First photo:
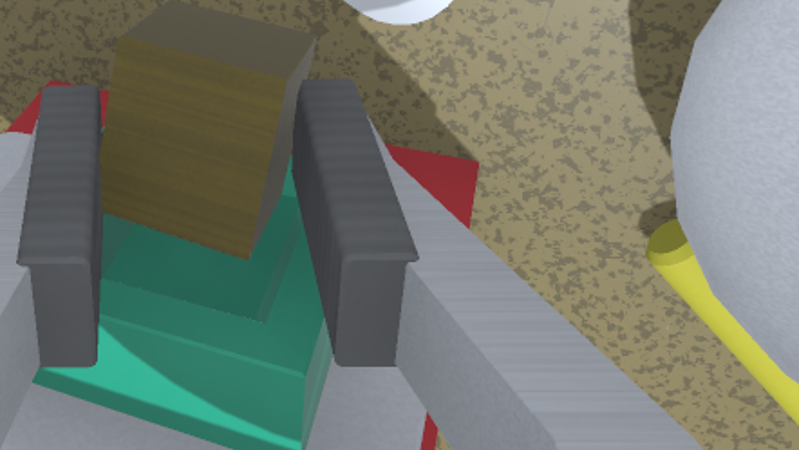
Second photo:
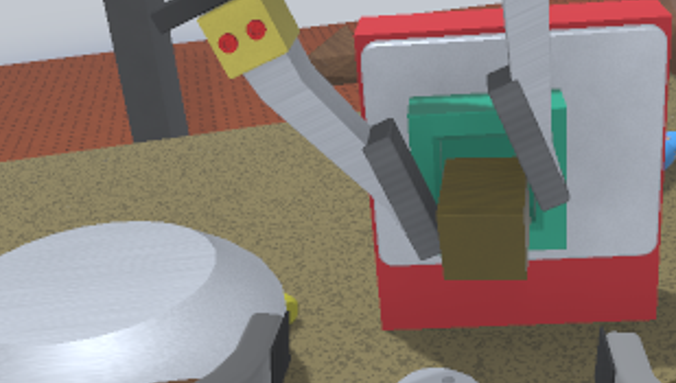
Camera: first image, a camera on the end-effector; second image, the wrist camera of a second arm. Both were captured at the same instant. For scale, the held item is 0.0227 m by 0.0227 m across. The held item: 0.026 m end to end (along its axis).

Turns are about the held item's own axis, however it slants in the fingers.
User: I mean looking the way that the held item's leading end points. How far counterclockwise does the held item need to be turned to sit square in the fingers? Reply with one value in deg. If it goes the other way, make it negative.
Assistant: 19.1
